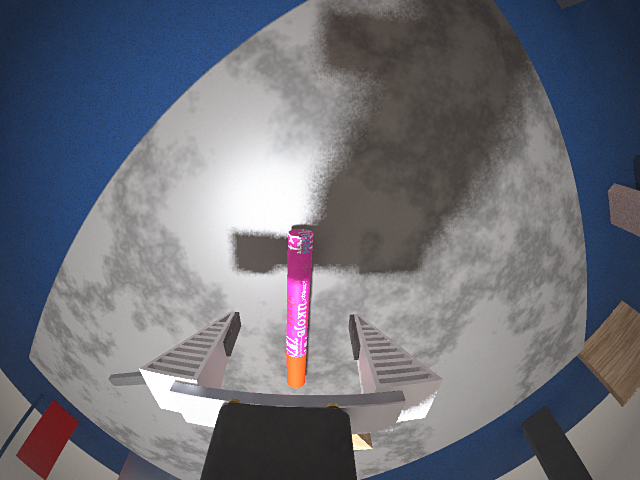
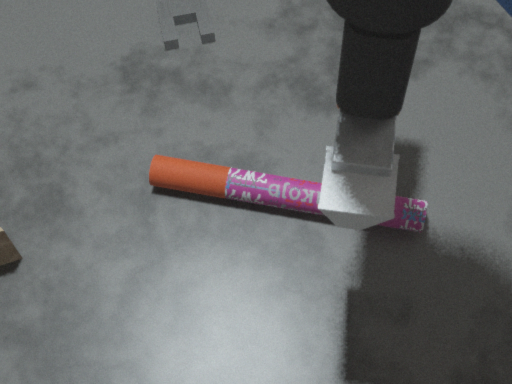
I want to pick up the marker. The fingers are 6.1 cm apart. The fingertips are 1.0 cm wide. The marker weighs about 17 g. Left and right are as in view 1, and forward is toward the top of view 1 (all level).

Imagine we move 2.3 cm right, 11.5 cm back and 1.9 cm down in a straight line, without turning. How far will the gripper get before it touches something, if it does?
All the way
